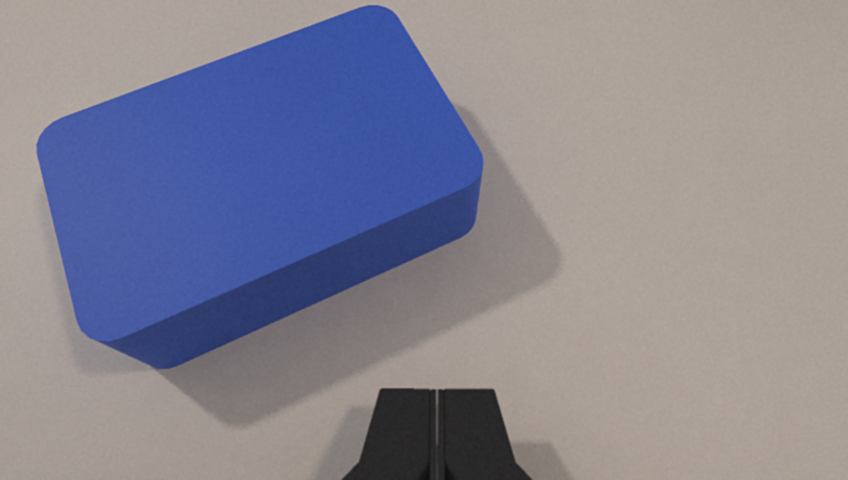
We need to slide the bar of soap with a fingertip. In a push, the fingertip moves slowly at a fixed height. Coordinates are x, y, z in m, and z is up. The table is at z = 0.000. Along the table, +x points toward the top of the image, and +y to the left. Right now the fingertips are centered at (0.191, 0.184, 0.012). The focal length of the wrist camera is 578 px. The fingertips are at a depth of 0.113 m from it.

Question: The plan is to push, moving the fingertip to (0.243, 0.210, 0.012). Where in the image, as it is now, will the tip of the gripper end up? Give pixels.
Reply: (326, 179)

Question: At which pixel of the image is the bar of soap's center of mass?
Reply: (271, 180)

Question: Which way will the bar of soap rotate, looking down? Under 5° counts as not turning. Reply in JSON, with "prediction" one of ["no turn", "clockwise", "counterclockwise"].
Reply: {"prediction": "counterclockwise"}

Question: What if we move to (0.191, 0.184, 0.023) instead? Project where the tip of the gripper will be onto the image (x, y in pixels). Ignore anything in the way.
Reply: (437, 402)
